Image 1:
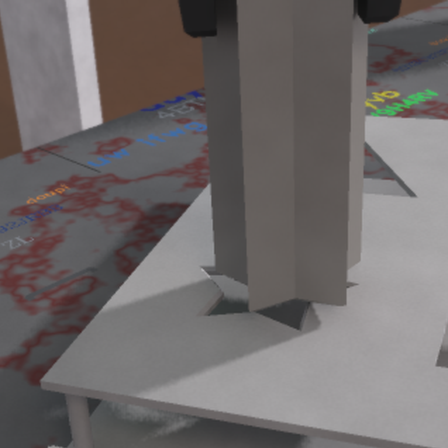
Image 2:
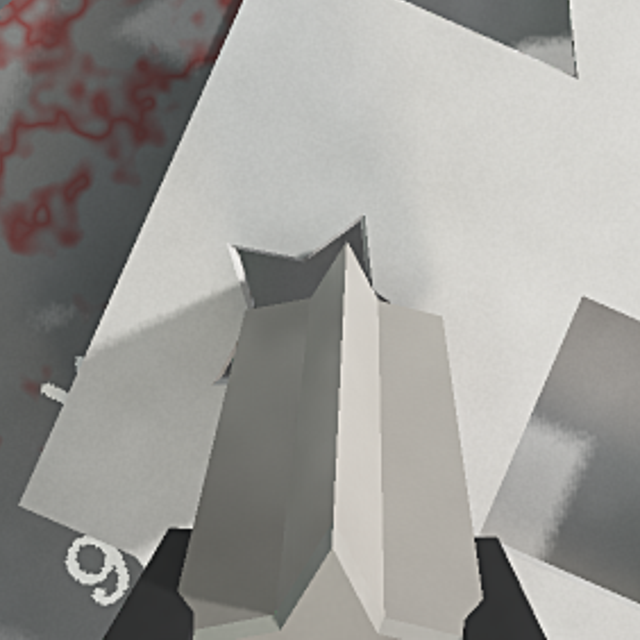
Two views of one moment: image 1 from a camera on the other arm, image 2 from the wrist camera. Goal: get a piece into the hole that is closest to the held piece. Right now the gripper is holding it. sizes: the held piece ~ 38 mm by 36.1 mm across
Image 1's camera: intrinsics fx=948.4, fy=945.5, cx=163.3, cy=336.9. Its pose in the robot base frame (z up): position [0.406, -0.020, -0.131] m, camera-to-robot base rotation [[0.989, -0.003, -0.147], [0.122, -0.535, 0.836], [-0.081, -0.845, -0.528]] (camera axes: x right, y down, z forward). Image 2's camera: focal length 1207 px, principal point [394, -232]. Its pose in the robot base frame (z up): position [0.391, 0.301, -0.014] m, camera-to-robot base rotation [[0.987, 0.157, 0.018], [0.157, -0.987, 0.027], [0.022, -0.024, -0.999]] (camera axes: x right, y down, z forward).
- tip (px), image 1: [290, 281]
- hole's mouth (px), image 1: [268, 287]
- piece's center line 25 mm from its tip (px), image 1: [289, 191]
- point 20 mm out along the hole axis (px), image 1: [267, 217]
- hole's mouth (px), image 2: [316, 323]
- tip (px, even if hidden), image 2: [342, 342]
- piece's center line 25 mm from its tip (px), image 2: [339, 408]
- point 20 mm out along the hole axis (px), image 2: [311, 372]
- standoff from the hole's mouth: 3 mm
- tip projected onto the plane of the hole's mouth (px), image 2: [343, 336]
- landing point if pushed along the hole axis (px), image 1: [290, 290]
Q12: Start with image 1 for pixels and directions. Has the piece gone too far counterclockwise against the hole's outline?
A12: Yes
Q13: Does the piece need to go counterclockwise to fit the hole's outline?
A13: No
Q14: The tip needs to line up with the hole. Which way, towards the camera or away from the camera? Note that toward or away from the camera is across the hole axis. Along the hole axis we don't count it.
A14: away
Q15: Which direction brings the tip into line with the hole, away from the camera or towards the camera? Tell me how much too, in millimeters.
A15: 2 mm away
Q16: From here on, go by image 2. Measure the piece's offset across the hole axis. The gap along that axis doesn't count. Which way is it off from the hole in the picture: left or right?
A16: Right
